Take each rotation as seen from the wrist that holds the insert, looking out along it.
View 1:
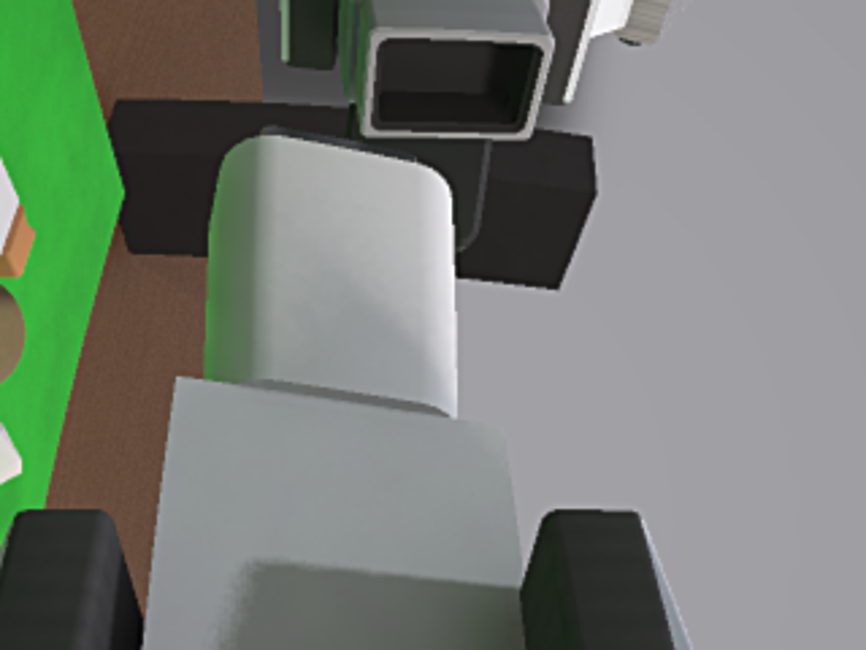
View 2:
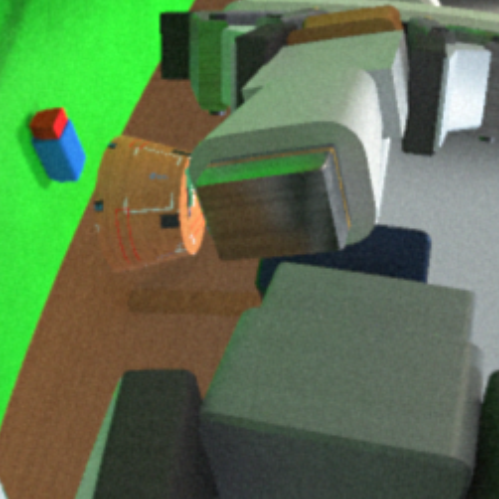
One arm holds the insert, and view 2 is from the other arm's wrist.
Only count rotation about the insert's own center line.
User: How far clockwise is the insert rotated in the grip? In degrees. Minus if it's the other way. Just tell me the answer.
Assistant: 13
